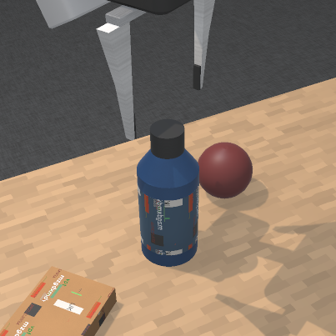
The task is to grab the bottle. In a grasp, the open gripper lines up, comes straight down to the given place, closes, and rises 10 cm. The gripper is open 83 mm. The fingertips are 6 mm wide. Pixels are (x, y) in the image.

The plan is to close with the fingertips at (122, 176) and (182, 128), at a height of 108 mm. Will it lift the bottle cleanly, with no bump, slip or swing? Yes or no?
No
